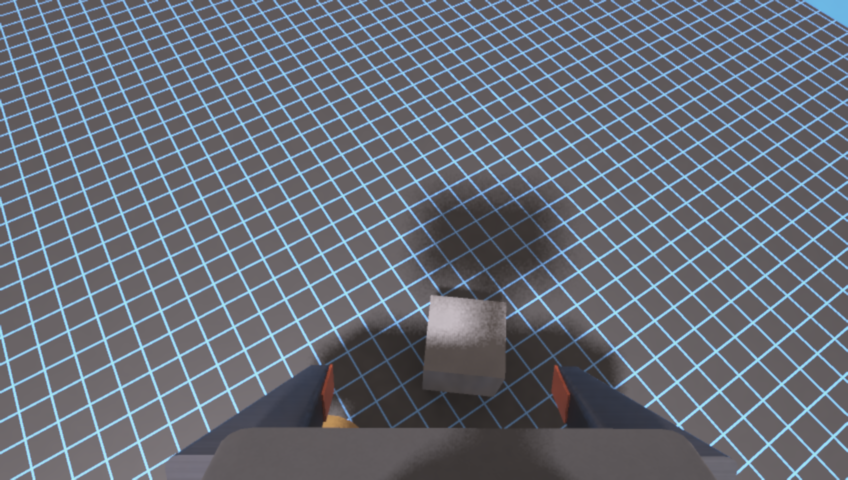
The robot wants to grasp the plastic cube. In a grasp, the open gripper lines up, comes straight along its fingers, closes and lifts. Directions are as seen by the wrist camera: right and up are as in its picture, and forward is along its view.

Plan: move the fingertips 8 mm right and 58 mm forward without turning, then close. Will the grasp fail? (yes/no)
no

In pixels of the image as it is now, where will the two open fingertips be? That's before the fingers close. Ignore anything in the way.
(376, 339) and (535, 339)

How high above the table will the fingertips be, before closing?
11 mm
